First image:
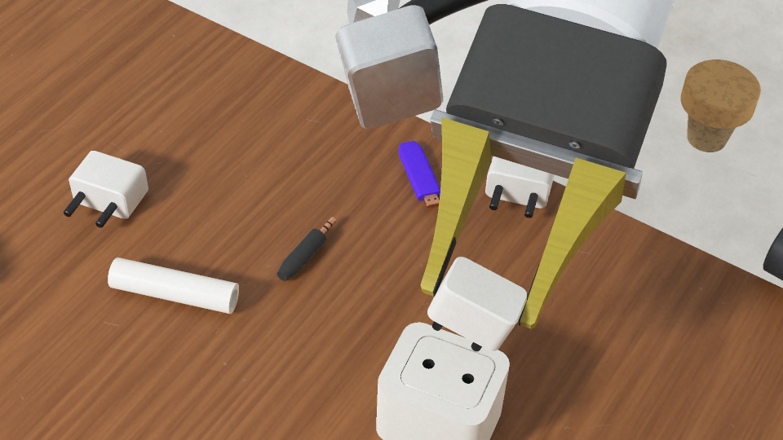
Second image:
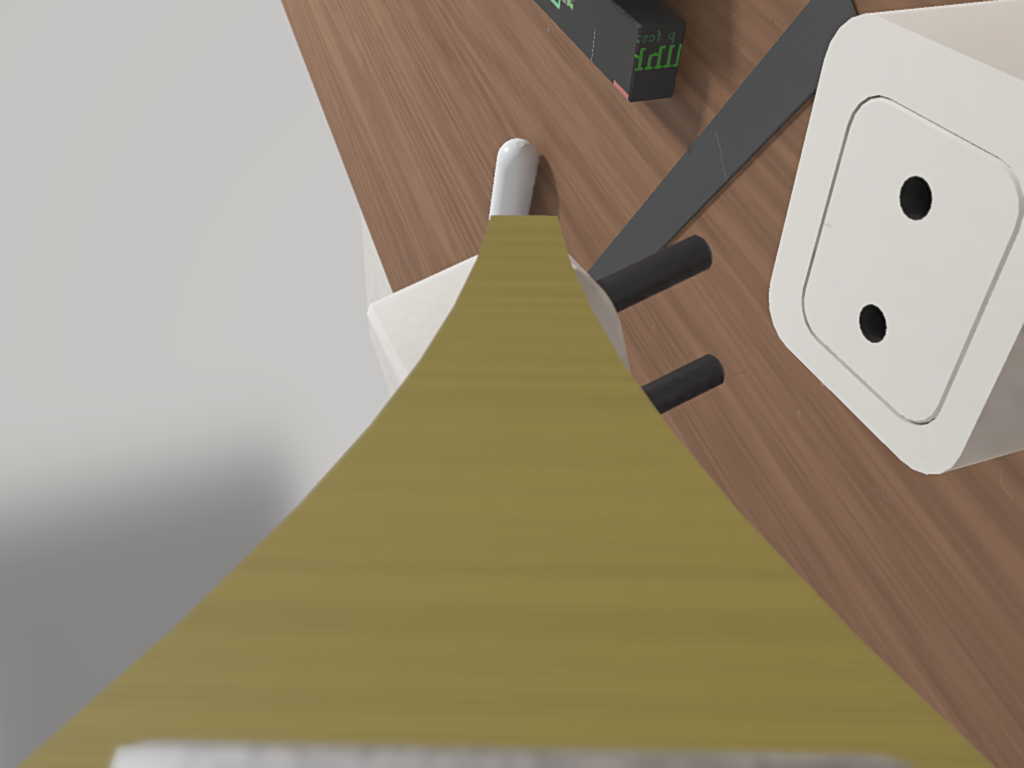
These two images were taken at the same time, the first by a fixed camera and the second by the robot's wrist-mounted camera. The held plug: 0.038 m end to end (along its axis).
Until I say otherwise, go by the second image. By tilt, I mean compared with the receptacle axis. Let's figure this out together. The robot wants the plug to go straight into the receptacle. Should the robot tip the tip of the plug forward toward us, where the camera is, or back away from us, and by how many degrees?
Back away from us, 7 degrees.
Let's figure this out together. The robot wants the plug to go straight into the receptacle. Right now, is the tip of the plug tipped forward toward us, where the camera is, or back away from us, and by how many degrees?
Forward toward us, 7 degrees.
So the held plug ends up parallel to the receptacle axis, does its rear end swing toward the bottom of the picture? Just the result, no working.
no
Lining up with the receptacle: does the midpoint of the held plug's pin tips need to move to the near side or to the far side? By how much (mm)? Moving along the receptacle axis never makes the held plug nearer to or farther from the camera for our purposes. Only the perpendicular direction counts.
1.2 mm to the near side
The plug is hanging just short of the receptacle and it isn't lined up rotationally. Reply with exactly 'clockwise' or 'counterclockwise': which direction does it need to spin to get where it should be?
clockwise
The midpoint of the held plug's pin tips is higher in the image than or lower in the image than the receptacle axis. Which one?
lower
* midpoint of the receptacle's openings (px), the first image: (448,371)
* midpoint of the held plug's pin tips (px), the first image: (455,337)
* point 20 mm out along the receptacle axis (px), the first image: (451,345)
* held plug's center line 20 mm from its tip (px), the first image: (471,312)
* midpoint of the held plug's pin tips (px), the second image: (711,312)
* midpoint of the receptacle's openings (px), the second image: (892,264)
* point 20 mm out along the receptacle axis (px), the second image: (761,290)
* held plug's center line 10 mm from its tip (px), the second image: (641,346)
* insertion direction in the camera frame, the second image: [0.94, -0.20, 0.28]
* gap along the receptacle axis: 26.8 mm
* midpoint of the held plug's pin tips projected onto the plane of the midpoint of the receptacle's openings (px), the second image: (888,275)
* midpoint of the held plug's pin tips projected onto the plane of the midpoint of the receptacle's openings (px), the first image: (451,372)
